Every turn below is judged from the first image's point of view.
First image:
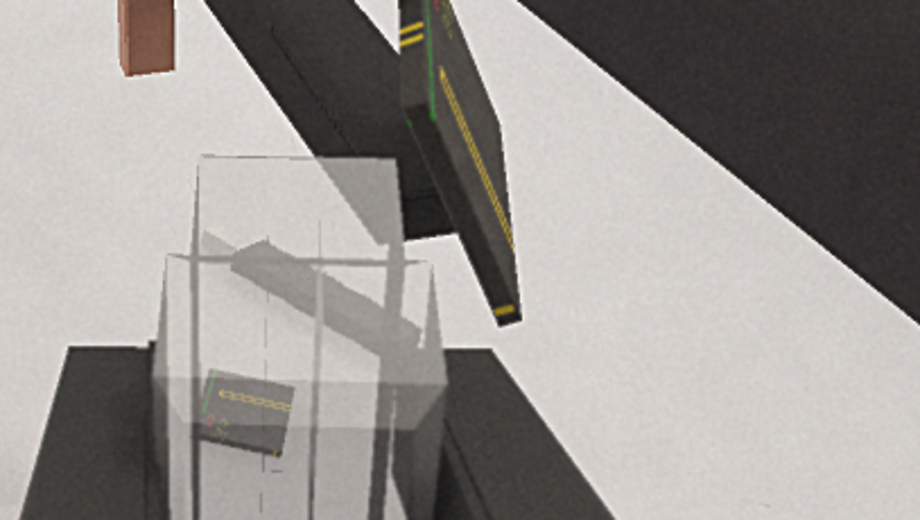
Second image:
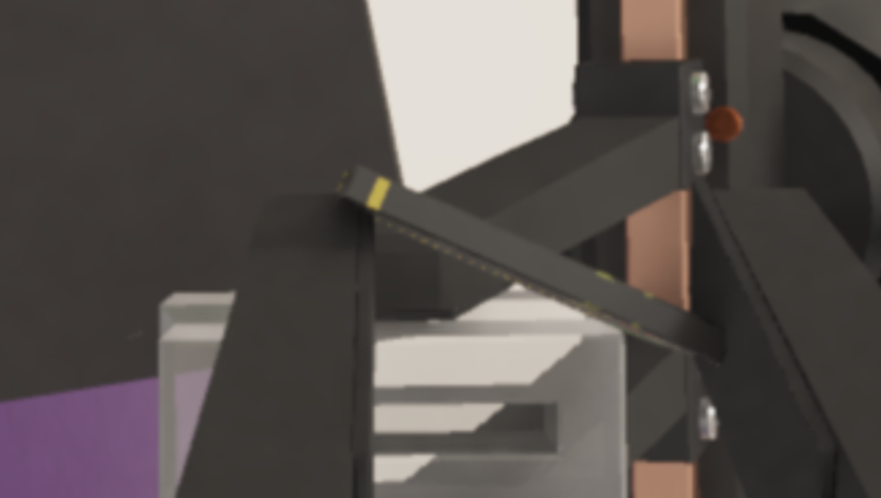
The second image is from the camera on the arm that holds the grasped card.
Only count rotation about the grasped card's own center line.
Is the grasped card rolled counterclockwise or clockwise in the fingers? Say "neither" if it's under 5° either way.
Counterclockwise
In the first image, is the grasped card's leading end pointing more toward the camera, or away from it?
Toward
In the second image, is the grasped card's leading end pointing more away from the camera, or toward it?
Away
